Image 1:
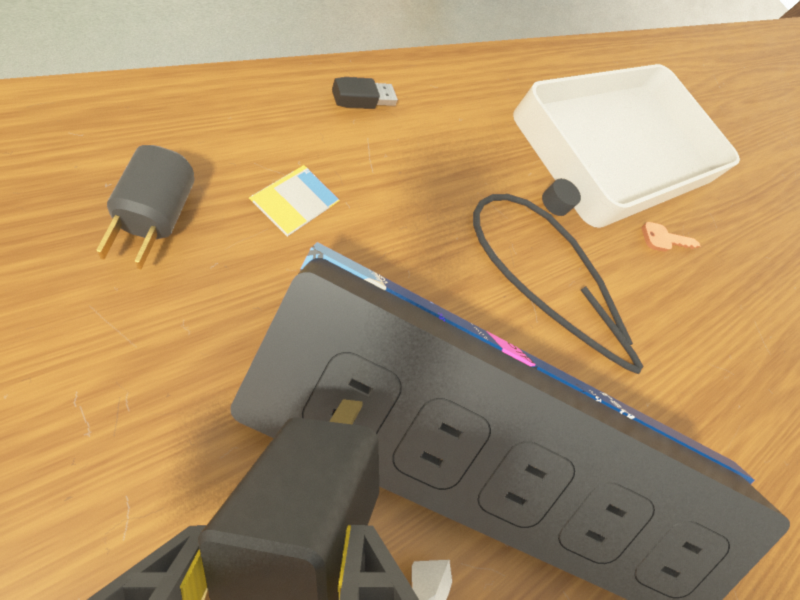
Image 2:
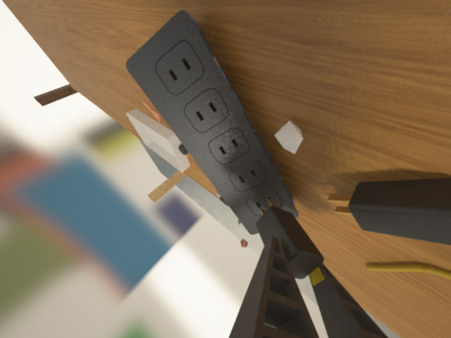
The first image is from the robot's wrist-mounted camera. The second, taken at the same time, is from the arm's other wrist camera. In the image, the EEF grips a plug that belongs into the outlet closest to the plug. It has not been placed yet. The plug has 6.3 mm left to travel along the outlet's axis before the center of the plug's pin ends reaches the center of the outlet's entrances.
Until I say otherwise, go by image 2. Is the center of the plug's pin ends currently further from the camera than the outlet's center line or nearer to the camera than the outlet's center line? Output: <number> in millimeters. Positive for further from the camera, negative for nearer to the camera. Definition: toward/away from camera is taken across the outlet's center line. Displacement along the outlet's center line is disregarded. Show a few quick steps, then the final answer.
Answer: Image 2: tip at (265, 204), outlet at (264, 202)
Image 1: tip at (353, 419), outlet at (351, 402)
Let g be the gap along the axis, d the offset away from image 2's camera, and s the offset to the right in image 2
s ≈ 0.9 mm
In image 2 it looks 1.7 mm out along the axis: 0.61 g + 0.79 d = 1.7
In image 1 it looks 5.0 mm out along the axis: 0.49 g - 0.45 d + 0.75 s = 5.0
Solving: g = 6.3 mm, d = -2.7 mm
Answer: -2.7
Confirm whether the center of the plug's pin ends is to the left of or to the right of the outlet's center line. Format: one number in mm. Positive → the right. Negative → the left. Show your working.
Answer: Tip at (265, 204), outlet at (264, 202)
Gap along the axis ≈ 6.3 mm
Pushed straight in, it lands at (264, 200)
Its miss has a component of 0.9 px to the right
Scale that way ≈ 1.0 px/mm
Offset = 0.9 / 1.0 = 0.9 mm
Answer: 0.9
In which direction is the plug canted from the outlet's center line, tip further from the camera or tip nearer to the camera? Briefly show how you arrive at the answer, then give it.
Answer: If it were straight, the plug would be seen about 39° from end-on
It's seen about 47° from end-on
Its tail end leans 47 - 39 = 8° further from the camera, so its tip points nearer to the camera
Answer: nearer
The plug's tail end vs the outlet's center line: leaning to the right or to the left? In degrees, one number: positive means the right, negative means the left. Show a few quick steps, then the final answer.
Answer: Tip at (265, 204)
50 mm back along its center line: (292, 251)
If it were straight, that would be at (277, 249)
The difference has a component of 13.5 px to the right
At about 1.49 px/mm, that's 13.5 / 1.49 = 9.1 mm
Its tail end leans asin(9.1 / 50) = 10° that way, so its tip points to the left
Answer: 10
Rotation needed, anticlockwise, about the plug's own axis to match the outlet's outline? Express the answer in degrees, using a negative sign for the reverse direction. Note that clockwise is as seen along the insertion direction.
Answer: -29
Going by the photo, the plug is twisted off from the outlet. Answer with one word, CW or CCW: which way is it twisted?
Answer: CCW
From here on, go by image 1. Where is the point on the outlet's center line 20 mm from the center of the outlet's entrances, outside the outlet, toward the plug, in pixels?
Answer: (344, 436)
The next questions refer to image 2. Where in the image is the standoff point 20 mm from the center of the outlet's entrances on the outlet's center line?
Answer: (267, 216)
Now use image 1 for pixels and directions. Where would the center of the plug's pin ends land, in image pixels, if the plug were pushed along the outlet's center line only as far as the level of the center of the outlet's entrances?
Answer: (355, 409)
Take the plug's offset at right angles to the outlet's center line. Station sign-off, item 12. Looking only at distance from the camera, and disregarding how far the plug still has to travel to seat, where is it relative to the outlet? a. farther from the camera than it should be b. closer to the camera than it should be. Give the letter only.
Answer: a
